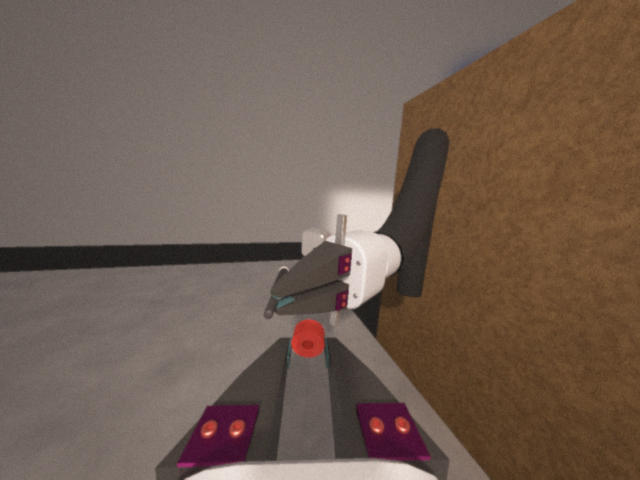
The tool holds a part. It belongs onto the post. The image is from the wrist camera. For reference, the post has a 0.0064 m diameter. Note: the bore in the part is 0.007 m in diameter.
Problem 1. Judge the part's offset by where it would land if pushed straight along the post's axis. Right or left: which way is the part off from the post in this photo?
It's off to the right.
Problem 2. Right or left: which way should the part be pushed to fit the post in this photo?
It should be pushed to the left.
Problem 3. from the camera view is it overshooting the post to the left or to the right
to the right
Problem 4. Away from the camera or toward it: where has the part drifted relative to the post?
Away from it
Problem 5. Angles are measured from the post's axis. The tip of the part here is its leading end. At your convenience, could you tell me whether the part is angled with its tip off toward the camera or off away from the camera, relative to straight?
Toward
